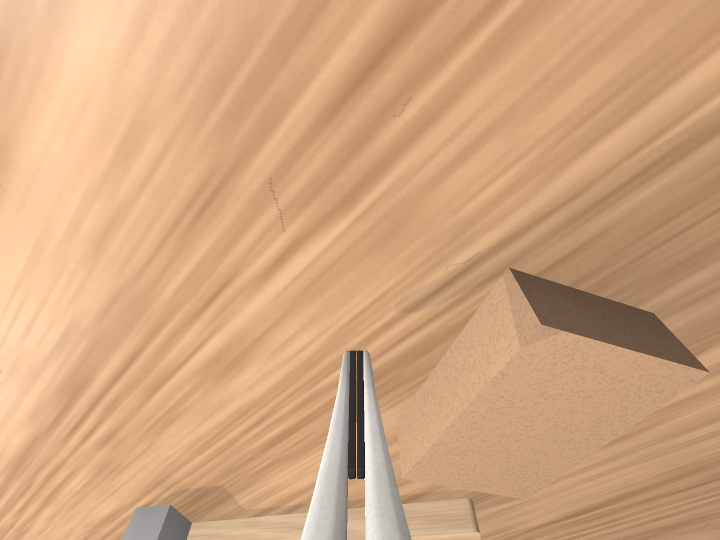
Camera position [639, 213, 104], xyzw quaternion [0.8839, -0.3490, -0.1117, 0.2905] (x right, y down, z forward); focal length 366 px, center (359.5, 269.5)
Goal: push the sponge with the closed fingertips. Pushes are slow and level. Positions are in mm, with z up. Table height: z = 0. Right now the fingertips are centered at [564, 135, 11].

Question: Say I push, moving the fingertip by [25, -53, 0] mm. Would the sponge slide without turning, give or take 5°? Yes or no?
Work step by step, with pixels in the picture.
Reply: The push goes from [356, 354] to [487, 389].
In the picture, it goes mostly right.
The center of mass is at [519, 401]. Projected to the push's height, it's at [516, 395].
The push's line passes through the center of mass.
Pushing right, through the center of mass, slides it with almost no turn.
Answer: Yes

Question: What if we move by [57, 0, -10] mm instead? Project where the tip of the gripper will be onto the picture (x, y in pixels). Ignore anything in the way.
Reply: [479, 254]

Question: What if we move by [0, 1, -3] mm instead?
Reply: [354, 346]

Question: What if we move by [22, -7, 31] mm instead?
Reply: [428, 413]

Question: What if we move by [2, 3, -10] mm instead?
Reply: [354, 328]

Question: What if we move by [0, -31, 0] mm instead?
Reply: [408, 391]

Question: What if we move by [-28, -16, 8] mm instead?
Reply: [333, 421]

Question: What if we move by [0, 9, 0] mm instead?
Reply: [340, 342]
